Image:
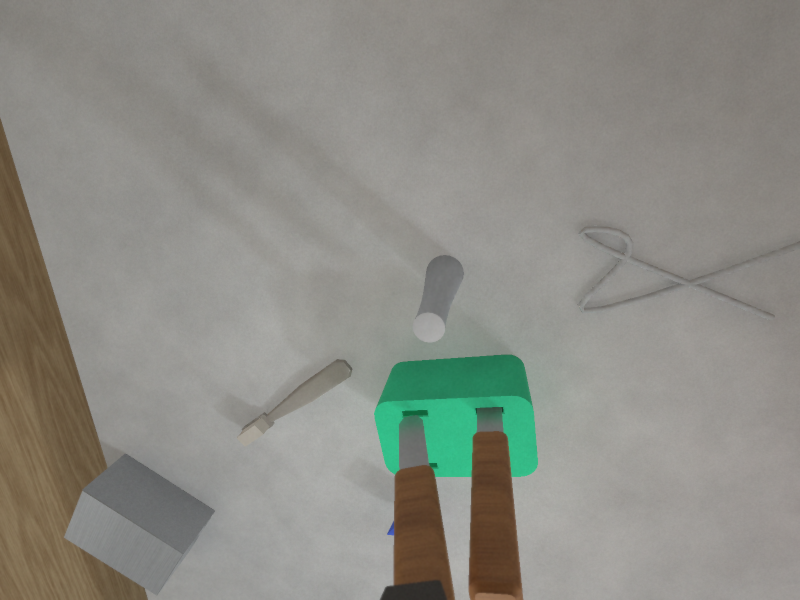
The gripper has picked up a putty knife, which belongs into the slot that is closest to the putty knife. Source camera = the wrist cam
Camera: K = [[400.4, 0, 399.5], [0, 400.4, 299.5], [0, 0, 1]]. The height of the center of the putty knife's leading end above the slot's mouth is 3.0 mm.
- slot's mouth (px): (414, 413)
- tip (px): (410, 416)
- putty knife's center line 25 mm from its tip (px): (412, 440)
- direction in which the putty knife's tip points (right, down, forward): [-0.01, -0.15, 0.99]
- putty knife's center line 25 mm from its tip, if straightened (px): (402, 449)
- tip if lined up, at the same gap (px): (413, 416)

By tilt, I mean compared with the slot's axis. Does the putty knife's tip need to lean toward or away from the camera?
It needs to lean toward the camera.

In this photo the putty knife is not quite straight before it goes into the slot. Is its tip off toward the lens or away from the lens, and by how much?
Away from the lens, 14°

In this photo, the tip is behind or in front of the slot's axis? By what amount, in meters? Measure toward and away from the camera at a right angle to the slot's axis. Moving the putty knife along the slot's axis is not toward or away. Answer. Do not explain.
0.0005 m behind
